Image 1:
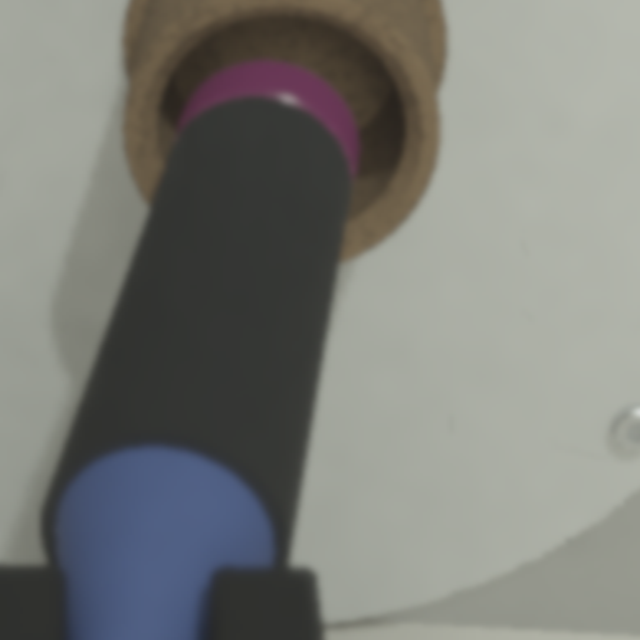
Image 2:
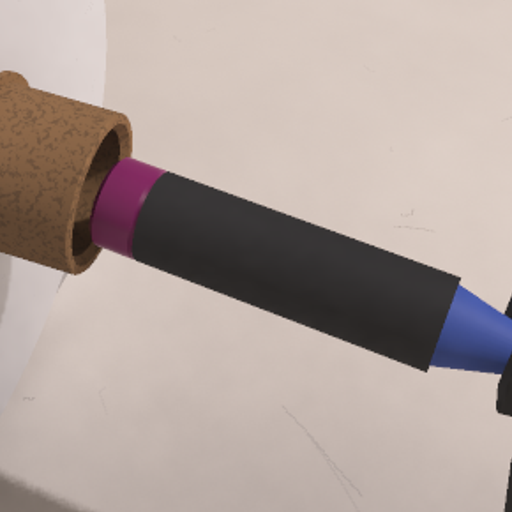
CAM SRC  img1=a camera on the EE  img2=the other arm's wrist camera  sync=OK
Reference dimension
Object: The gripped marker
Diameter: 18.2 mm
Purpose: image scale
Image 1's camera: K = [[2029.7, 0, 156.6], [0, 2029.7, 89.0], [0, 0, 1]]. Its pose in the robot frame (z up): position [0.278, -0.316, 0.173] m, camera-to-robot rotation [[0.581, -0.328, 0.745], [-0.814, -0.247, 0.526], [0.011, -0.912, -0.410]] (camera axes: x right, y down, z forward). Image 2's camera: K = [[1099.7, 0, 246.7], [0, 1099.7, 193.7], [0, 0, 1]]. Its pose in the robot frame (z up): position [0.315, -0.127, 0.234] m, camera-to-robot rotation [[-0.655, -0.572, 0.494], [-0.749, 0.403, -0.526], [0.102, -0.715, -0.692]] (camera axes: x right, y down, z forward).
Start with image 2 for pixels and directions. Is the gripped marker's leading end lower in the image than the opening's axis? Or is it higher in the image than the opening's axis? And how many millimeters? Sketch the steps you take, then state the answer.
Leading end at (109, 199), opening at (102, 195)
Gap along the axis ≈ 2.0 mm
Pushed straight in, it lands at (99, 197)
Its miss has a component of 2.5 px toward the bottom of the picture
Scale that way ≈ 5.17 px/mm
Offset = 2.5 / 5.17 = 0.5 mm
Final answer: Lower, 0.5 mm
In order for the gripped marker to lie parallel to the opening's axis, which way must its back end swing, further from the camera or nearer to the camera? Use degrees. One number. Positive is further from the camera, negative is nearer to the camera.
+4
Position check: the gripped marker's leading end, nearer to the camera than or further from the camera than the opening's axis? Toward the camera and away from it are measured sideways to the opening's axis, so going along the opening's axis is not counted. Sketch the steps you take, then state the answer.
Image 2: leading end at (109, 199), opening at (102, 195)
Image 1: leading end at (269, 139), opening at (280, 136)
Let g be the gap along the axis, d the offset away from image 2's camera, and s the offset downward in image 2
s ≈ 0.5 mm
In image 2 it looks 1.6 mm out along the axis: 0.96 g + 0.27 d = 1.6
In image 1 it looks -1.1 mm across the axis (right is positive): 0.68 d - 0.73 s = -1.1
Solving: g = 2.0 mm, d = -1.1 mm
Final answer: Nearer
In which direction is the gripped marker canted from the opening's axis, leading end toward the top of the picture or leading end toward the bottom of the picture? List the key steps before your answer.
Leading end at (109, 199)
50 mm back along its center line: (353, 291)
If it were straight, that would be at (359, 274)
The difference has a component of 17.3 px toward the bottom of the picture
At about 5.43 px/mm, that's 17.3 / 5.43 = 3.2 mm
Its back end leans asin(3.2 / 50) = 4° that way, so its leading end points toward the top of the picture
Final answer: Up
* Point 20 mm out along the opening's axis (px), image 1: (277, 228)
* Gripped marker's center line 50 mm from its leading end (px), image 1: (198, 408)
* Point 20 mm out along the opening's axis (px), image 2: (199, 224)
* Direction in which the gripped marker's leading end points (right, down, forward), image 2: [-0.92, -0.33, 0.21]
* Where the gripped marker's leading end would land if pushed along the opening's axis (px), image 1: (269, 131)
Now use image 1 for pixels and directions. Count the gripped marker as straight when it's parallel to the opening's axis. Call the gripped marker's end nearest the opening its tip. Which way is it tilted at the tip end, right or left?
right
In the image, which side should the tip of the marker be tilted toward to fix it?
Left
